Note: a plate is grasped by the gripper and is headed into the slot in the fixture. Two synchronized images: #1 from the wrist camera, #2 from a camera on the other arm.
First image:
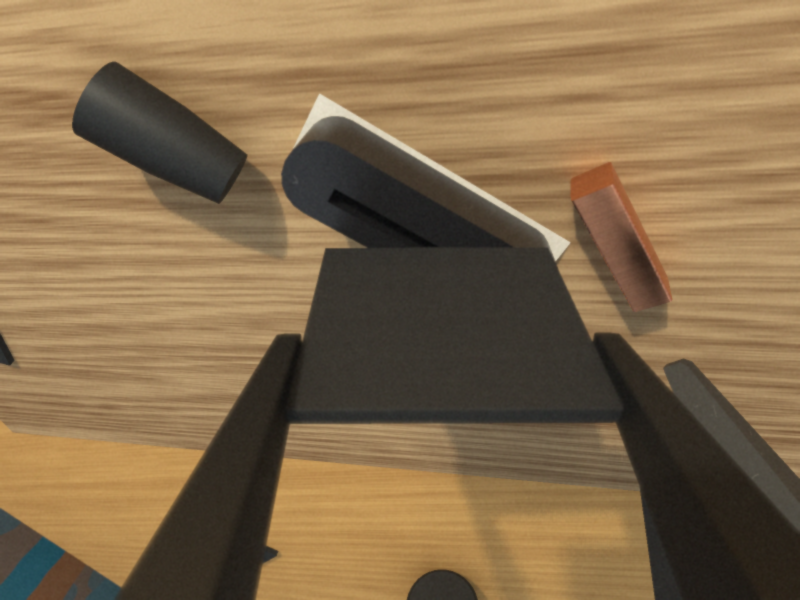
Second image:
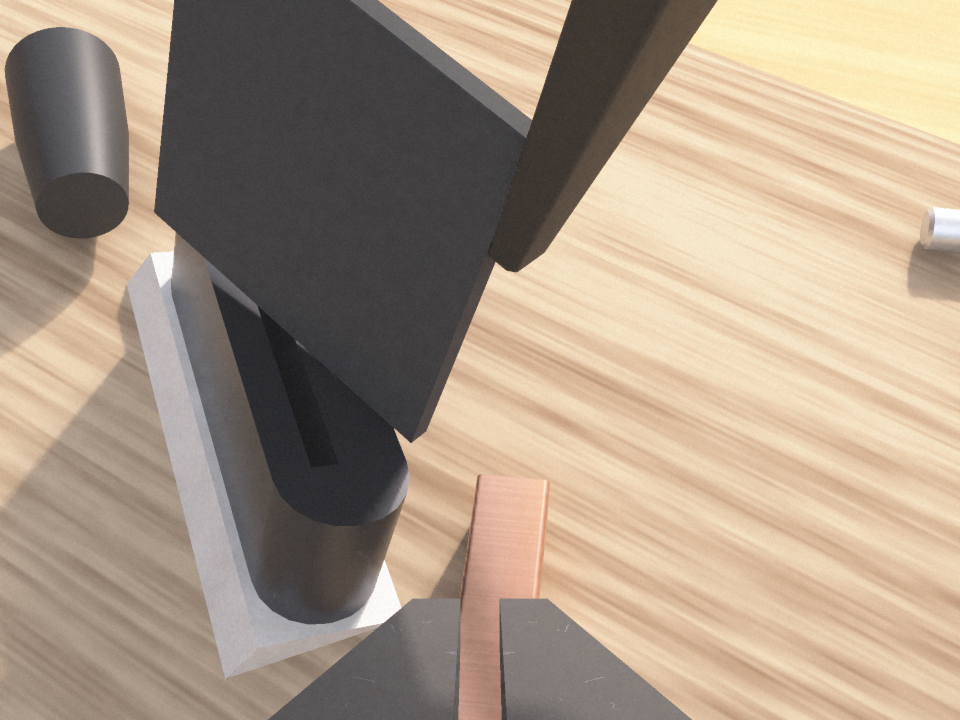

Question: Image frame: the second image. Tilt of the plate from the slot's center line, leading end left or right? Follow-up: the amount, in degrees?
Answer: left, 1°
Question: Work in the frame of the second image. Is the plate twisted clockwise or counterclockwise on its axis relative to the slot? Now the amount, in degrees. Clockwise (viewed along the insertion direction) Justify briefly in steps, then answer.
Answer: Across its leading end, its midline runs from (162, 208) to (418, 438)
Matched to the slot, that would run from (244, 188) to (333, 472)
So it's rolled about 30° counterclockwise
Answer: counterclockwise, 30°
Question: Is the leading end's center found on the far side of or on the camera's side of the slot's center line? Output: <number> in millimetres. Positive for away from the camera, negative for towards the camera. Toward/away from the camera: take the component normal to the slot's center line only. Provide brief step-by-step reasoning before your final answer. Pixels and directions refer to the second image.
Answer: The second image: leading end at (285, 319), slot at (275, 320)
The first image: leading end at (436, 253), slot at (429, 249)
Let g be the gap along the axis, d the offset away from the second image's camera, and s the offset to the right in the second image
s ≈ 1.5 mm
In the second image it looks 0.5 mm out along the axis: 0.7 g + 0.71 d = 0.5
In the first image it looks 0.8 mm out along the axis: 0.42 g - 0.7 d - 0.58 s = 0.8
Solving: g = 1.9 mm, d = -1.2 mm
Answer: -1.2
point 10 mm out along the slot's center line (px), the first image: (428, 267)
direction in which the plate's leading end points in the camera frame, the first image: [-0.01, -0.53, 0.85]
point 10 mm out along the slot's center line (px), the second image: (283, 273)
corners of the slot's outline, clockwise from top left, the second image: (221, 199), (245, 197), (338, 463), (311, 467)
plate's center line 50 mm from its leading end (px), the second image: (345, 58)
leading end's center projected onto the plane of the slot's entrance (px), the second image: (283, 327)
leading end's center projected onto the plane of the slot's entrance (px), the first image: (436, 250)
